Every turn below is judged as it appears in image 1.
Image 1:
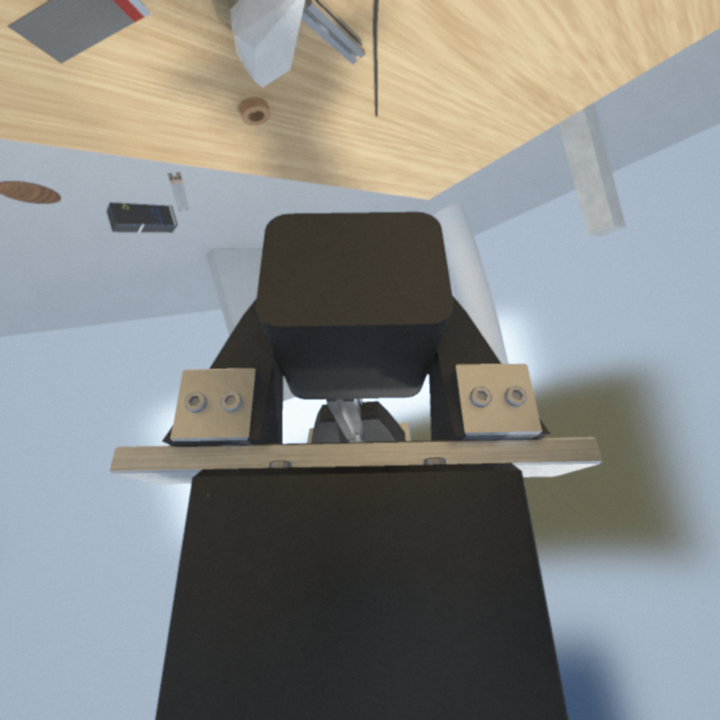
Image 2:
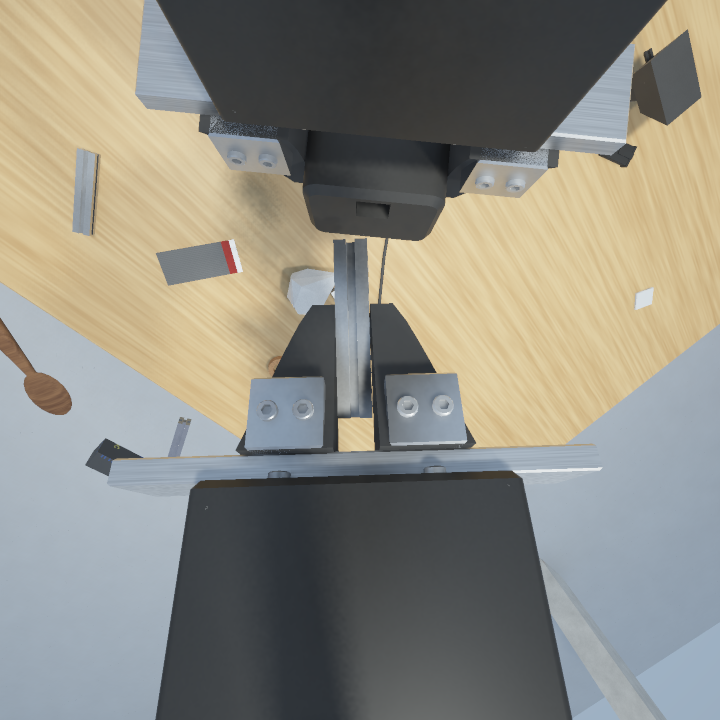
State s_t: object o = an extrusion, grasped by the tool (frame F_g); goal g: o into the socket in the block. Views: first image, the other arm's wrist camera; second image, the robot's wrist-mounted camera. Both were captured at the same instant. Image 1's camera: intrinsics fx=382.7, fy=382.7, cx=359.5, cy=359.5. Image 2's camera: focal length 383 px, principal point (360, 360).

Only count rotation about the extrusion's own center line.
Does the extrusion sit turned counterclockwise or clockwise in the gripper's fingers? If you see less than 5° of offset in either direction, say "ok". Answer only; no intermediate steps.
ok
